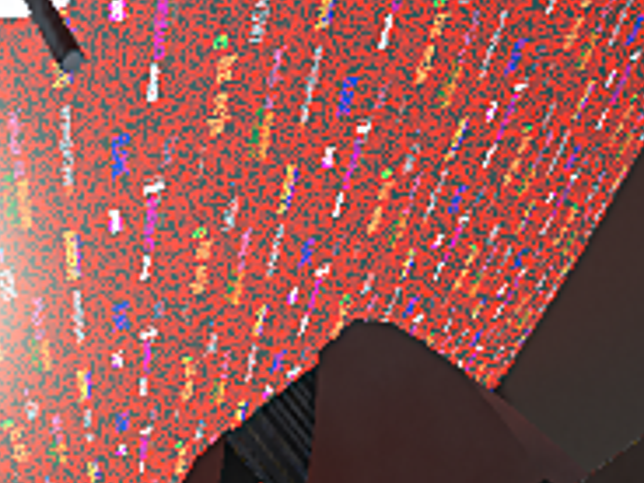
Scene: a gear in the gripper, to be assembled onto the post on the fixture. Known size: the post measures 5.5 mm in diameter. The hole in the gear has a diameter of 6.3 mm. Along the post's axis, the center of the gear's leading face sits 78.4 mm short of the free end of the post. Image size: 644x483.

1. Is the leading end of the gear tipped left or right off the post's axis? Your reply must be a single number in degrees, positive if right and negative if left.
-6

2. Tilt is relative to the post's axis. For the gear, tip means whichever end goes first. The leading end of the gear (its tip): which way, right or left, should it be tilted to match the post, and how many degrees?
Right, 6°

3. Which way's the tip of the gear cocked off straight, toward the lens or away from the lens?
Toward

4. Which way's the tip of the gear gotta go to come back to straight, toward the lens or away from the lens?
Away

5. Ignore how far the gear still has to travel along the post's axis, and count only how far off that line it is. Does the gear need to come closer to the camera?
Yes.

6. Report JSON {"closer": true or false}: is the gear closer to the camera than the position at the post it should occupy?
{"closer": false}

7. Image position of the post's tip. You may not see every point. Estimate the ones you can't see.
(72, 62)

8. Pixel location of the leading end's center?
(281, 393)

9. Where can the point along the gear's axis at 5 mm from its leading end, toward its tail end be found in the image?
(304, 421)

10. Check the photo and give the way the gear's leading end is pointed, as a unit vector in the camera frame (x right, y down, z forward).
[-0.62, -0.76, 0.20]

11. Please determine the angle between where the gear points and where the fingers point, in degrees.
57 deg

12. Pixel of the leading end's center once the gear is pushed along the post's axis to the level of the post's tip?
(80, 65)
